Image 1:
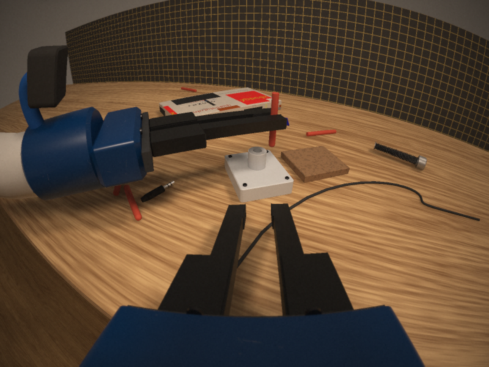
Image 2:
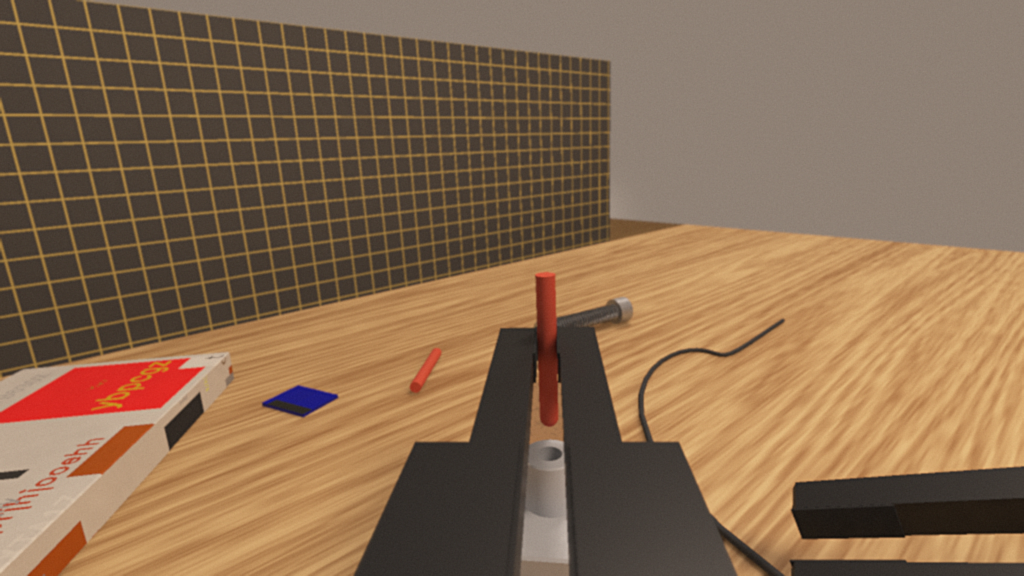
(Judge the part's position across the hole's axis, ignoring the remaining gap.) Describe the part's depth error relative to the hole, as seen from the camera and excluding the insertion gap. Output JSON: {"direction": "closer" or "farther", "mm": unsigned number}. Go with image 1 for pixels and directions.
{"direction": "farther", "mm": 6.7}

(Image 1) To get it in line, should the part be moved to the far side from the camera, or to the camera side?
To the camera side, 6.7 mm.

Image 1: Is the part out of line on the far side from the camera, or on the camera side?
On the far side from the camera, 6.7 mm.

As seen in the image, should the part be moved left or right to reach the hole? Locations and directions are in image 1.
Left
